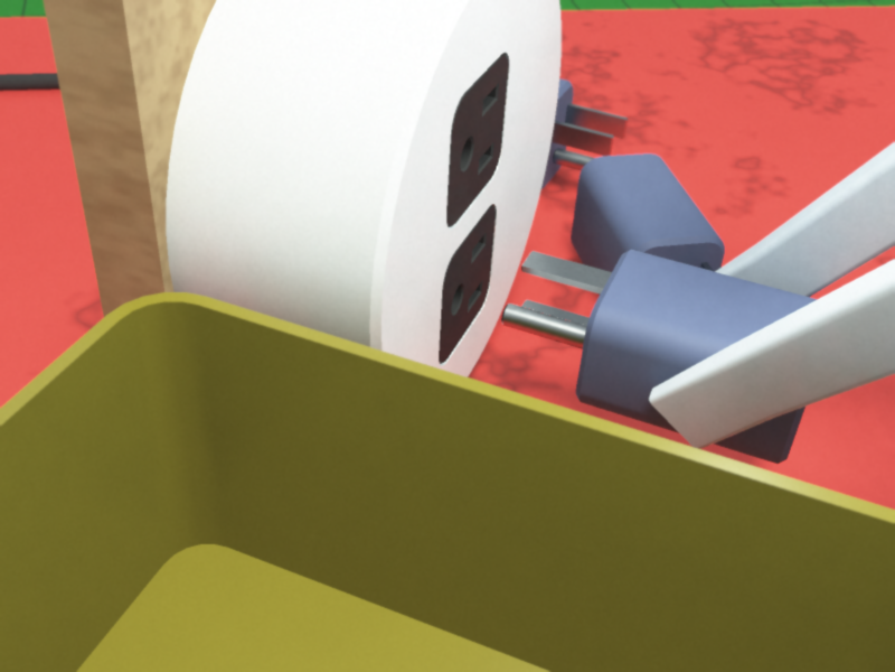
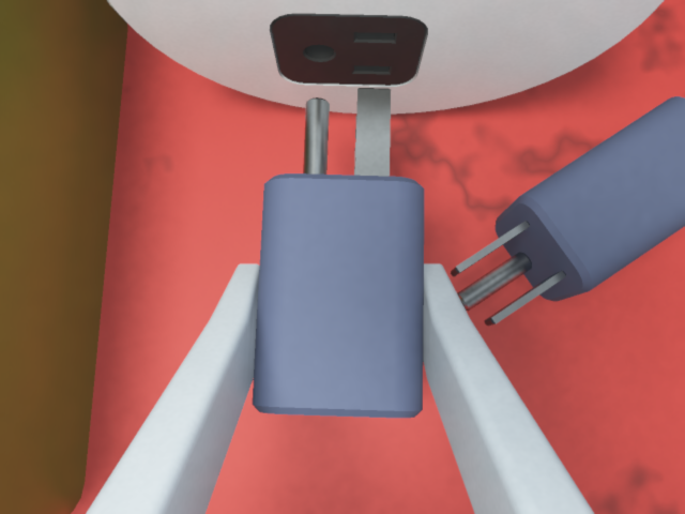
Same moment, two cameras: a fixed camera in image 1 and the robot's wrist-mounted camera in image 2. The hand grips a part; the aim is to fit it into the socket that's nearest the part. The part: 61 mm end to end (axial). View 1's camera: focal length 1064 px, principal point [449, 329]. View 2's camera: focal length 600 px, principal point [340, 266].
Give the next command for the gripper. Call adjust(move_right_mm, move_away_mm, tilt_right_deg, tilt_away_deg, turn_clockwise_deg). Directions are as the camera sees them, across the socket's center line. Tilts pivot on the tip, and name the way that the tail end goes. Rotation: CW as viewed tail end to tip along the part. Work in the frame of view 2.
adjust(0.0, -0.2, 0, 0, 0)
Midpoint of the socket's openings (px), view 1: [468, 284]
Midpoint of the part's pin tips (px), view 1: [514, 298]
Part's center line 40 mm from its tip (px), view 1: [703, 353]
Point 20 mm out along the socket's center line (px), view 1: [558, 309]
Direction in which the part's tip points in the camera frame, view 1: [-0.92, -0.28, 0.28]
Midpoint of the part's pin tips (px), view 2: [346, 102]
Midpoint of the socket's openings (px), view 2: [348, 54]
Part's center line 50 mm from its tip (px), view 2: [339, 353]
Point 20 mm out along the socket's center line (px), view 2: [345, 147]
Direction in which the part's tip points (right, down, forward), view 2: [0.03, -0.99, 0.16]
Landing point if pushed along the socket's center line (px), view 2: [348, 54]
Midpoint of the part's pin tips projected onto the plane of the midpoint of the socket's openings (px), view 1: [468, 285]
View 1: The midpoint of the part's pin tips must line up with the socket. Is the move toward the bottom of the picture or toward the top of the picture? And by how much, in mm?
Up, 0.2 mm
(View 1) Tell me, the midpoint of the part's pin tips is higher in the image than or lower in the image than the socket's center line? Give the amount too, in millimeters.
Lower, 0.2 mm
